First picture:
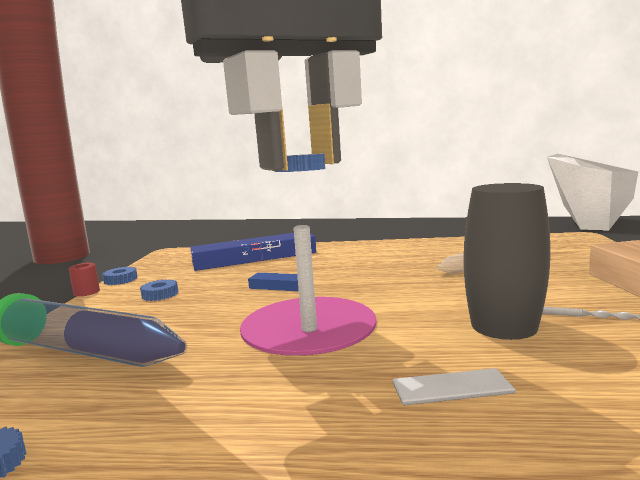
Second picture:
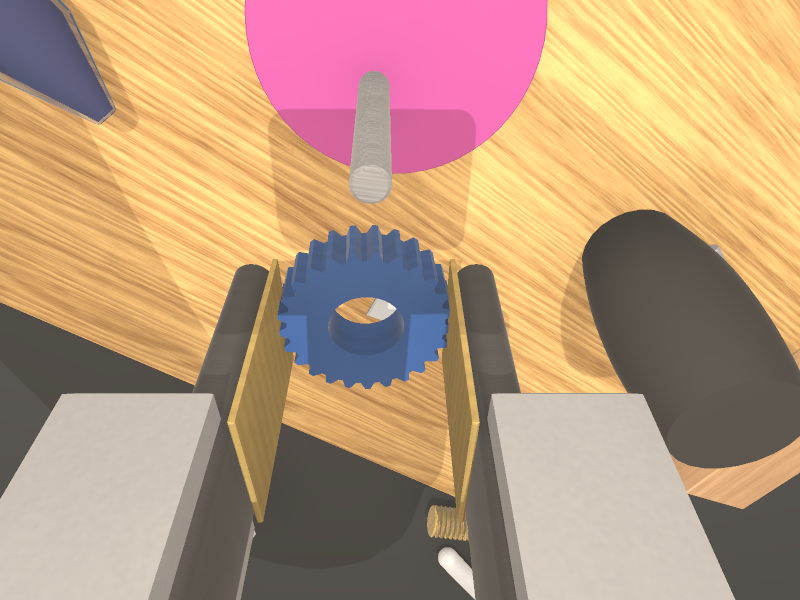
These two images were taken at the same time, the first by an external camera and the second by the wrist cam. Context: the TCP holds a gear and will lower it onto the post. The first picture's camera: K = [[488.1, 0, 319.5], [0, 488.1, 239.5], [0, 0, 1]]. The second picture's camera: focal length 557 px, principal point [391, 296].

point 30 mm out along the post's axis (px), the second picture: [367, 277]
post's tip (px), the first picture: [301, 226]
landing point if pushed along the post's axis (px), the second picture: [369, 202]
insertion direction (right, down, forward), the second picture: [-0.01, -0.63, 0.78]
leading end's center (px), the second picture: [365, 296]
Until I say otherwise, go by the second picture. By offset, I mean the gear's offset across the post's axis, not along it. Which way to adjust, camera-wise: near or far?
Near.
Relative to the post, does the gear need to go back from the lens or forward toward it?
Forward toward the lens, 3.7 mm.
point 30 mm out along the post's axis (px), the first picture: [297, 170]
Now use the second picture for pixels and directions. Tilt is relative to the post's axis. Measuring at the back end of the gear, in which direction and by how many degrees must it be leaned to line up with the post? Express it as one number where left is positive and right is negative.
+2°
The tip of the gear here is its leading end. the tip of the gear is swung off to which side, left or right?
left
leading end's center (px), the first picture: [299, 170]
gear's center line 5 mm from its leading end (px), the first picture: [299, 160]
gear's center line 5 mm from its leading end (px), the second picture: [366, 315]
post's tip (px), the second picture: [370, 186]
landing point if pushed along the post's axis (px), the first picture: [304, 227]
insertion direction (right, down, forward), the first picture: [0.07, 0.97, 0.23]
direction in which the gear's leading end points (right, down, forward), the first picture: [0.06, 0.98, 0.19]
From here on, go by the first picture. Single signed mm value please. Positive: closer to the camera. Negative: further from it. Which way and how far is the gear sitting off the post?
3.4
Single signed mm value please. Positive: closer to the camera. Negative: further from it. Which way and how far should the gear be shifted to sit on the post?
-3.4
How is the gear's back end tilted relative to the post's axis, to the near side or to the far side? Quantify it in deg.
far side, 3 degrees
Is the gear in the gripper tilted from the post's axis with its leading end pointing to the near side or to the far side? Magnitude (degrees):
near side, 3 degrees
